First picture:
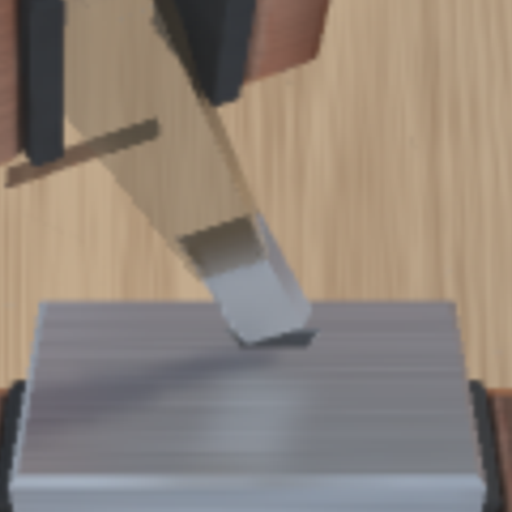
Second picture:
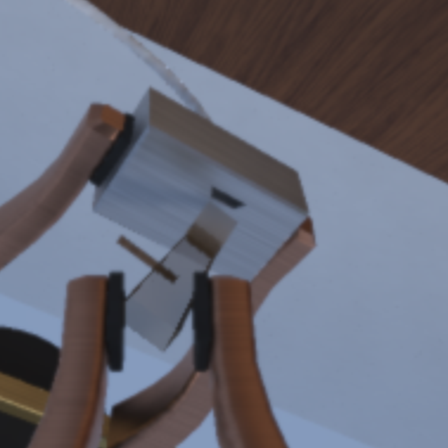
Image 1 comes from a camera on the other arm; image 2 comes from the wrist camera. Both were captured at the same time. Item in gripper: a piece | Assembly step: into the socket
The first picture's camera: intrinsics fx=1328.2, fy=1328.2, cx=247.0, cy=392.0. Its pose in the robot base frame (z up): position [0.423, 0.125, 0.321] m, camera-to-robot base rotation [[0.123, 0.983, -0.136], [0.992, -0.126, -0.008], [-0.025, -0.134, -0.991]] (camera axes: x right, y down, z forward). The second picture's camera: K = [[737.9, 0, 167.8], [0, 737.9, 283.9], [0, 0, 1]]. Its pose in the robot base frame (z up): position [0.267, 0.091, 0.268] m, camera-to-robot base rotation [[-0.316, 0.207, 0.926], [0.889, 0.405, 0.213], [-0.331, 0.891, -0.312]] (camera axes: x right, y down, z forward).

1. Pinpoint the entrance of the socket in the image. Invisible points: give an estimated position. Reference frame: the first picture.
[273, 338]
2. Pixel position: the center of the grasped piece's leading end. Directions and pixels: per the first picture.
[274, 329]
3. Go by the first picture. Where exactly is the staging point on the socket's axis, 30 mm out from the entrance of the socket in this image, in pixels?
[279, 49]
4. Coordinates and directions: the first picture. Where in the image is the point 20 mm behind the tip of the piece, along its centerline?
[188, 181]
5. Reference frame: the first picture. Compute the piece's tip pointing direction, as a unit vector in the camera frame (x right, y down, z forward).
[0.35, 0.55, 0.76]
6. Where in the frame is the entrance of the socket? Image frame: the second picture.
[226, 199]
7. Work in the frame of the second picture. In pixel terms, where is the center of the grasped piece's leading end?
[221, 213]
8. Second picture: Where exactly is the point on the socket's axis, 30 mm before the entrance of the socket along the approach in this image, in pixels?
[238, 290]
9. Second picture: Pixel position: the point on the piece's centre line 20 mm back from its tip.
[188, 263]
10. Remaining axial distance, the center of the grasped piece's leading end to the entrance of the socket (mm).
2.8 mm
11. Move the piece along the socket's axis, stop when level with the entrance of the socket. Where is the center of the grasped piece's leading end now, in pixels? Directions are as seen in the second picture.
[221, 206]
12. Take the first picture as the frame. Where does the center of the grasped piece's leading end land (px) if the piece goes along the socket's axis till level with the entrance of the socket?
[274, 352]
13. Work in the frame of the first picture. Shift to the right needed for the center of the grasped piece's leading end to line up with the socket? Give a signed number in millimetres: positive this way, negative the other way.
-0.1
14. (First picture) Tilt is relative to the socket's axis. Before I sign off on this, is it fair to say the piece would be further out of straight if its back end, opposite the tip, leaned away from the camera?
No
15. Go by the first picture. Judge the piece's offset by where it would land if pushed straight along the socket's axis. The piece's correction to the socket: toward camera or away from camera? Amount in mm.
Away from camera, 1.9 mm.
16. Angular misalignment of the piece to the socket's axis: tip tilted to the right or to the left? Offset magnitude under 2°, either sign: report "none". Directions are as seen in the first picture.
Right
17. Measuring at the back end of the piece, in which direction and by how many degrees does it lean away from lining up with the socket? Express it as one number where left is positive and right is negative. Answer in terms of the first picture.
+20°
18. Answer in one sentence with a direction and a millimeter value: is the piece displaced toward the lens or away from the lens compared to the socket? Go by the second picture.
It is displaced 1.5 mm away from the lens.
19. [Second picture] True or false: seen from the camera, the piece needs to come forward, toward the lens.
True
